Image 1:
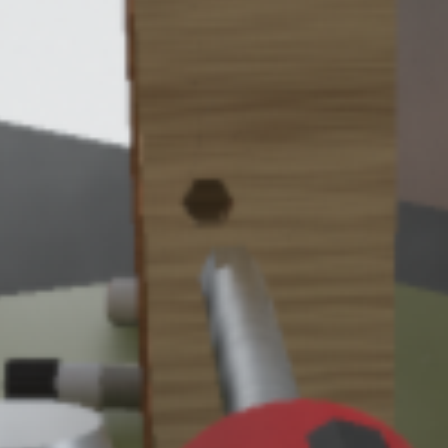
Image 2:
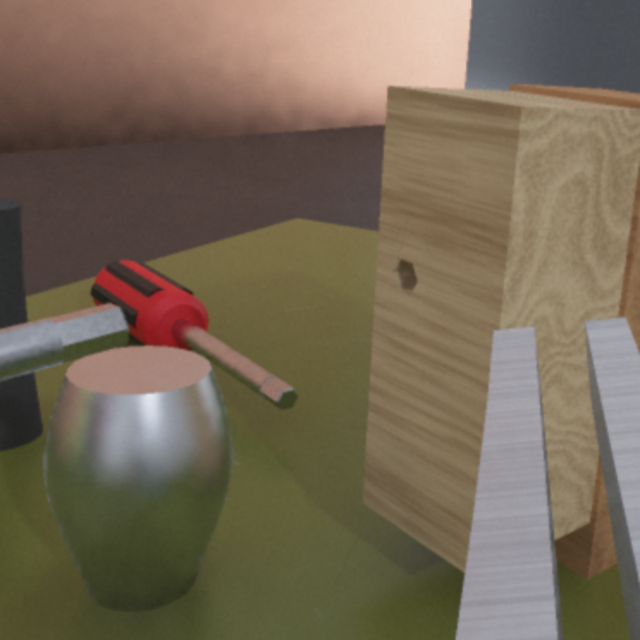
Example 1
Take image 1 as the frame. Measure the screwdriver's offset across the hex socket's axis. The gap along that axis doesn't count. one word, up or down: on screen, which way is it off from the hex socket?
down
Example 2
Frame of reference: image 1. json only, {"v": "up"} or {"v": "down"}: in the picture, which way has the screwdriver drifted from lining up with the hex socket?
{"v": "down"}
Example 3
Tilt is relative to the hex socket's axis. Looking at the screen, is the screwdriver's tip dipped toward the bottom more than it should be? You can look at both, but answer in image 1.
No
